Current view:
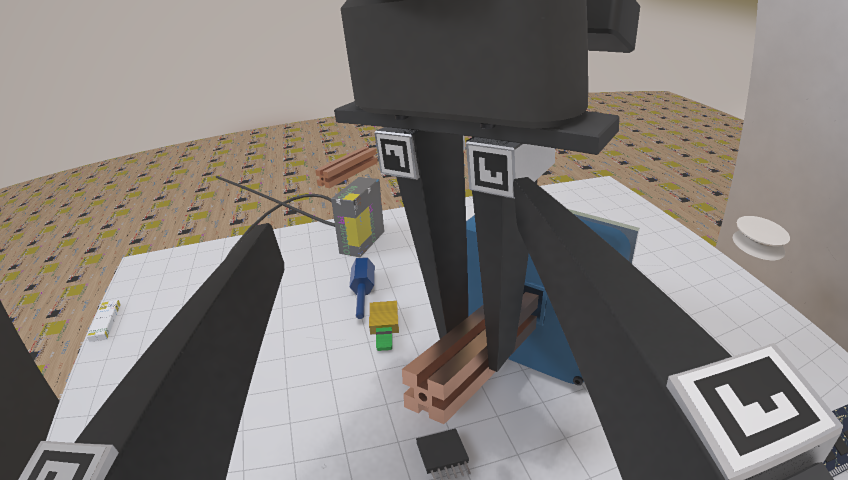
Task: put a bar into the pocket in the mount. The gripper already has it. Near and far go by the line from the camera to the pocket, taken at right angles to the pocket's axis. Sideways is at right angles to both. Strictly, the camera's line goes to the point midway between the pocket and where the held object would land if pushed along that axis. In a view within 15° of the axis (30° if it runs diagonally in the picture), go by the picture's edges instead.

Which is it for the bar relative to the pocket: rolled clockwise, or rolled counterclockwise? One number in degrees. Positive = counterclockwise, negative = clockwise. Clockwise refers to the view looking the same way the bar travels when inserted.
5
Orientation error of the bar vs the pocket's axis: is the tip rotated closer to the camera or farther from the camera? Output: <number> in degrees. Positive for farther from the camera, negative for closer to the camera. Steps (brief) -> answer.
If it were straight, the bar would be seen about 43° from end-on
It's seen about 35° from end-on
Its tail end leans 43 - 35 = 8° closer to the camera, so its tip points farther from the camera
Answer: 8
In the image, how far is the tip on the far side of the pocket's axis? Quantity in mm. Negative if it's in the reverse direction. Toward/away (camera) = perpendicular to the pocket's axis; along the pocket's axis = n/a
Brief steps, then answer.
Tip at (520, 307), pocket at (523, 300)
Gap along the axis ≈ 4.1 mm
Pushed straight in, it lands at (523, 303)
Its miss has a component of 2.3 px farther from the camera
Scale that way ≈ 1.35 px/mm
Offset = 2.3 / 1.35 = 1.7 mm
Answer: 1.7
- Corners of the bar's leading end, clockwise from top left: (504, 287), (538, 295), (535, 328), (503, 319)
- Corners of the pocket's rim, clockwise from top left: (507, 279), (543, 291), (539, 322), (505, 310)
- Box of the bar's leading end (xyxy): [503, 287, 538, 328]
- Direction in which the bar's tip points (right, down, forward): [0.58, -0.29, 0.76]
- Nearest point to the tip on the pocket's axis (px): (520, 304)
